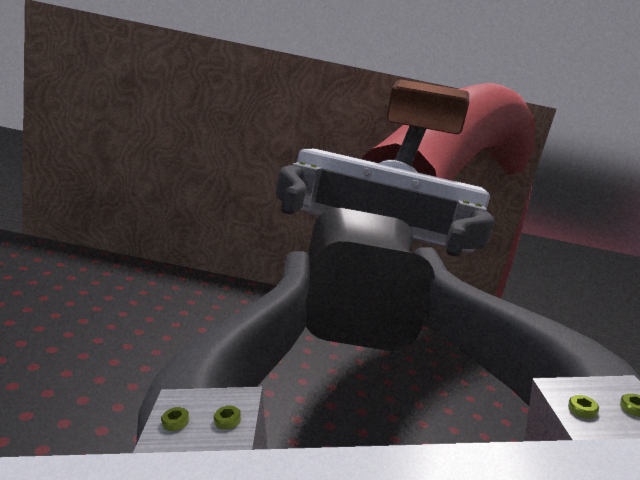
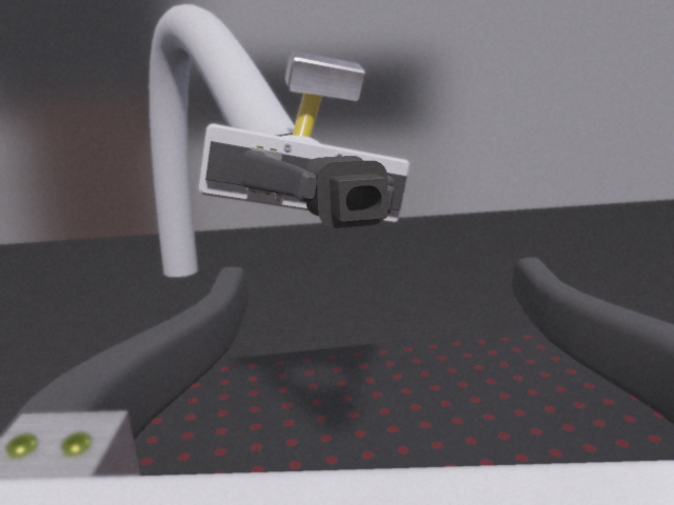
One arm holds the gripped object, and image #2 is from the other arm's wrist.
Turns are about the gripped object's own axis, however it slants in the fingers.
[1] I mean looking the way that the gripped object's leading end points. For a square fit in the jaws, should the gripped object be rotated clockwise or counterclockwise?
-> Counterclockwise
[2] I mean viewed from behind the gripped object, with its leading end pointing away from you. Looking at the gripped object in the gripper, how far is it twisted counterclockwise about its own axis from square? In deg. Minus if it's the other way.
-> -13
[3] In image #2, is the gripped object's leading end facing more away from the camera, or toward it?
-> Toward
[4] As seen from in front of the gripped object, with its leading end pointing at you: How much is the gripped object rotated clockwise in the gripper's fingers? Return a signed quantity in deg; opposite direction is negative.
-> -13
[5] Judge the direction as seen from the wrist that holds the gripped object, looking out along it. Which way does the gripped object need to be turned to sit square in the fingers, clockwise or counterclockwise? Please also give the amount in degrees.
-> 13° counterclockwise
